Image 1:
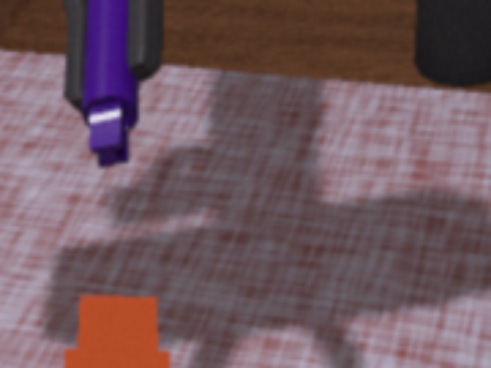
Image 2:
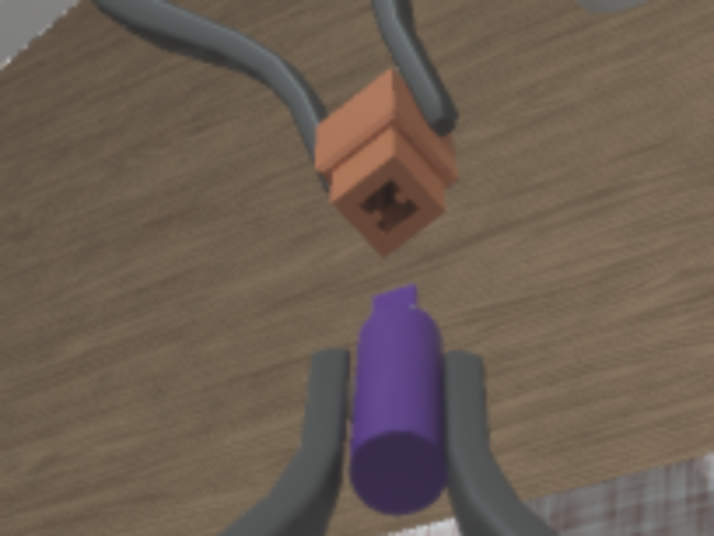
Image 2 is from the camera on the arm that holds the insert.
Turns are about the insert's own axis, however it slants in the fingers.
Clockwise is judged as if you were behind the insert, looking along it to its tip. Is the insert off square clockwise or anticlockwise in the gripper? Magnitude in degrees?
anticlockwise, 21°
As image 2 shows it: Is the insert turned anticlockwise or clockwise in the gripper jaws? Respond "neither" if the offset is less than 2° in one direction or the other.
anticlockwise
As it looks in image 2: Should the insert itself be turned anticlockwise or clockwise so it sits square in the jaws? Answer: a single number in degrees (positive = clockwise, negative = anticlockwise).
+21
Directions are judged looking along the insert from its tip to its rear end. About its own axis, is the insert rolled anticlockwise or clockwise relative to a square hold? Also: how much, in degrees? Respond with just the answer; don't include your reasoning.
clockwise, 21°
